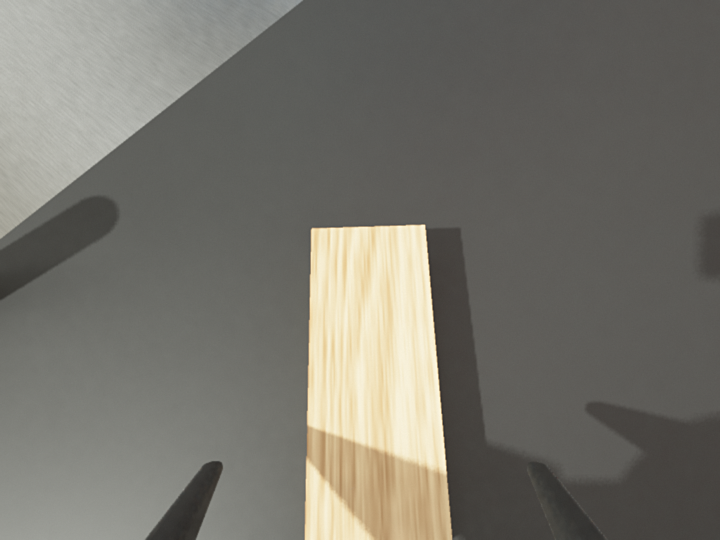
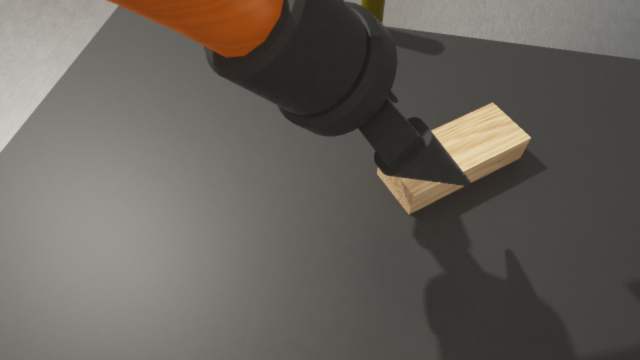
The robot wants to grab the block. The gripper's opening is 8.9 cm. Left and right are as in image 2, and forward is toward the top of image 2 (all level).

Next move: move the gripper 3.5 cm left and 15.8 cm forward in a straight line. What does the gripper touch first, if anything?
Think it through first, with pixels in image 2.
Path of the gripper's tip: (429, 138) to (370, 15)
Height above the table: 5.6 cm to 5.6 cm
Nothing is in the way.
Answer: Nothing
